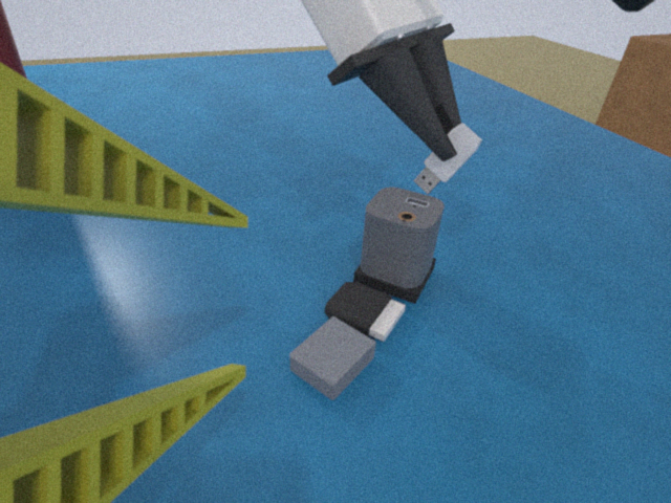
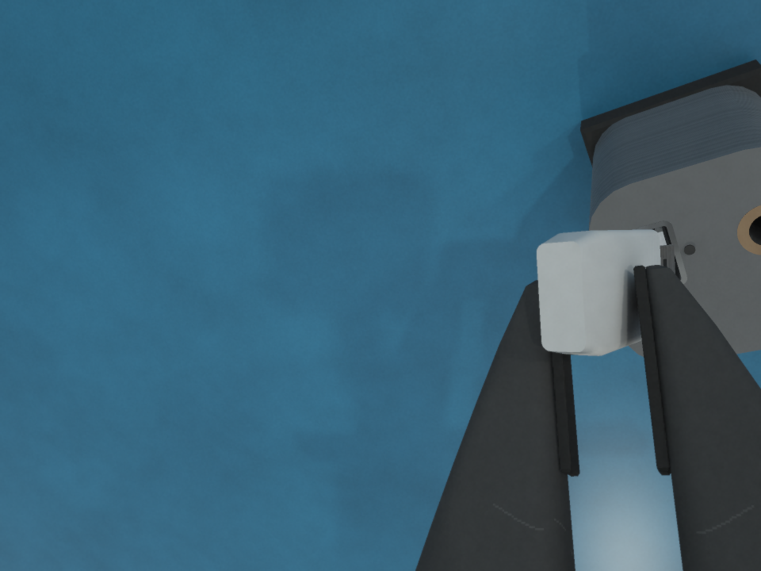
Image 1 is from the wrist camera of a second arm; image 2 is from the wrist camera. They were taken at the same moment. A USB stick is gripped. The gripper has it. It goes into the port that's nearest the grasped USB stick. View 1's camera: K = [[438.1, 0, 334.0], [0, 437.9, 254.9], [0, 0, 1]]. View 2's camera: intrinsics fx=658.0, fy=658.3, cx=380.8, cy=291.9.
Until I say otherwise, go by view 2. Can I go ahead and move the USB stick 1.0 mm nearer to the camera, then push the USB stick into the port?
Not yet. That move goes the wrong way. Tilt the USB stick's rear end 18 degrees to the right and 28 degrees further from the camera, pivoting on its tip. Turn it 8 degrees anticlockwise, as seen from its rear end. Shift the USB stick 1.0 mm further from the camera. Then slide it straight in.
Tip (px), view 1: (421, 187)
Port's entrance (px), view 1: (417, 202)
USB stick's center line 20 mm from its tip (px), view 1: (444, 161)
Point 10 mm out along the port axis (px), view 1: (419, 188)
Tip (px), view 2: (663, 278)
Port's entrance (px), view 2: (660, 256)
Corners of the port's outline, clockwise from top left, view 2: (639, 232), (666, 225), (682, 280), (655, 286)
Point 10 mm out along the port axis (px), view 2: (664, 280)
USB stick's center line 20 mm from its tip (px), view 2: (622, 285)
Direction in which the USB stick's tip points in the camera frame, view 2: [0.65, -0.08, 0.75]
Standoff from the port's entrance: 10.8 mm
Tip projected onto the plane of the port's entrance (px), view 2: (659, 251)
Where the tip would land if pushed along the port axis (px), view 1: (418, 202)
